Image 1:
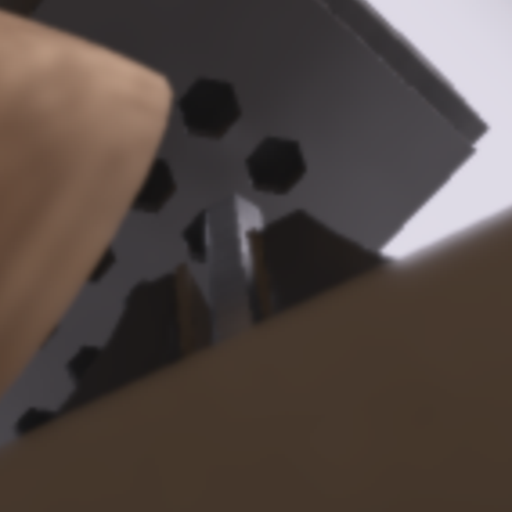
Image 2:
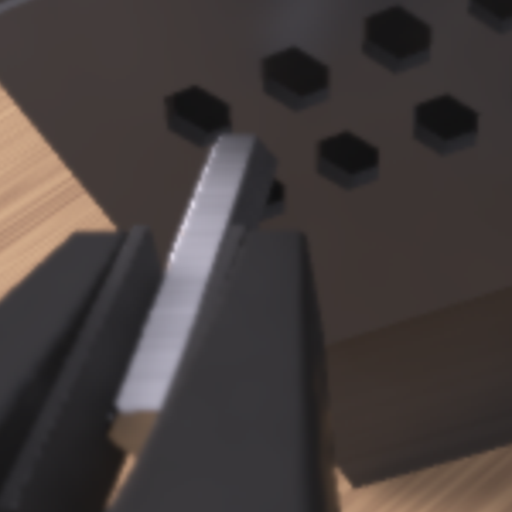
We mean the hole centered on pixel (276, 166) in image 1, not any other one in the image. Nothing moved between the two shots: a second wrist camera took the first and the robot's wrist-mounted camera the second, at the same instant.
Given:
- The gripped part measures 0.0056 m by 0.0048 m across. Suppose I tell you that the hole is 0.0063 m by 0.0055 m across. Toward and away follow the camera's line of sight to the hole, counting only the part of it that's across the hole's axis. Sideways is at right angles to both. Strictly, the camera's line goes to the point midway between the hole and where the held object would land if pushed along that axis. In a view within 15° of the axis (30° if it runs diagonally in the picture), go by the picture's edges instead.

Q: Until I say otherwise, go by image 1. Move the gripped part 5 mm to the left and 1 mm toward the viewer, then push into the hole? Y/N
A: No. That move goes the wrong way. Swing the gripped part's rear end 3° to the right, pivoting on its tip. Turn it 23° anticlockwise, as seen from its rear end. Move the gripped part 5 mm to the right and 1 mm toward the viewer. Then push it straight in.
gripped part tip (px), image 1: (232, 220)
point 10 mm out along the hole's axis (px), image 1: (288, 200)
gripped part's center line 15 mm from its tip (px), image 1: (240, 287)
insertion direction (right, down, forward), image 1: [-0.05, -0.54, 0.84]
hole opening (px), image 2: (198, 117)
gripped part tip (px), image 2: (244, 159)
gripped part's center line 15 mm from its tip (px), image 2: (203, 276)
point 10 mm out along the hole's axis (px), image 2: (164, 183)
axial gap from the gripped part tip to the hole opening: 7 mm
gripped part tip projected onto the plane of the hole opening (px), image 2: (263, 113)
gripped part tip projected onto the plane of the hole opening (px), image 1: (226, 195)
